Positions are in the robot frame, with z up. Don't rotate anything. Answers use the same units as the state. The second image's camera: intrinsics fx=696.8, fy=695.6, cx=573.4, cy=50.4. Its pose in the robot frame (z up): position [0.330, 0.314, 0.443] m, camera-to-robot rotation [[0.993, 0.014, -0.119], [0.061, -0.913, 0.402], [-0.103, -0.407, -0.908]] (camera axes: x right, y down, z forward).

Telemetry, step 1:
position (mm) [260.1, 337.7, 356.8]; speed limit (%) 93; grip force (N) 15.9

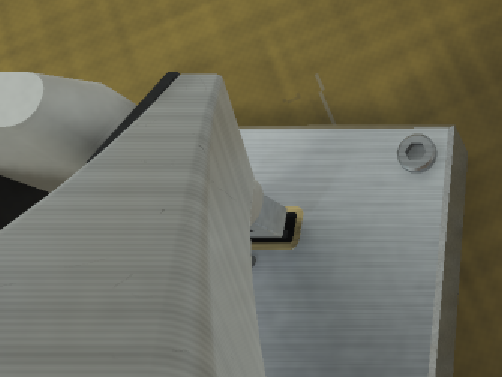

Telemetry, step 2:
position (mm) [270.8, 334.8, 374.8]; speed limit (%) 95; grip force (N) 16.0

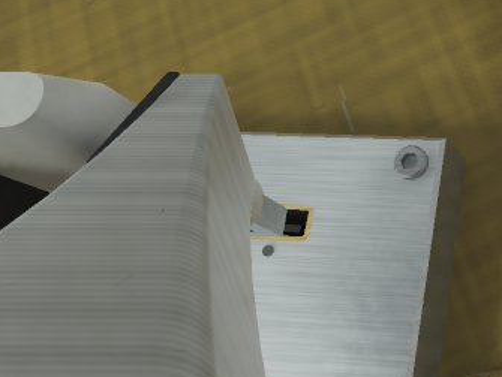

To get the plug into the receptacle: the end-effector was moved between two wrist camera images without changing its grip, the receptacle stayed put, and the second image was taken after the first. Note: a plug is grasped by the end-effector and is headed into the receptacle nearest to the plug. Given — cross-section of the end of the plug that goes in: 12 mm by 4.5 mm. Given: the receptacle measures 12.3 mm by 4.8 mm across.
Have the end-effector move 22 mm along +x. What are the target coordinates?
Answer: [292.8, 334.8, 374.8]

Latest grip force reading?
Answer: 16.0 N
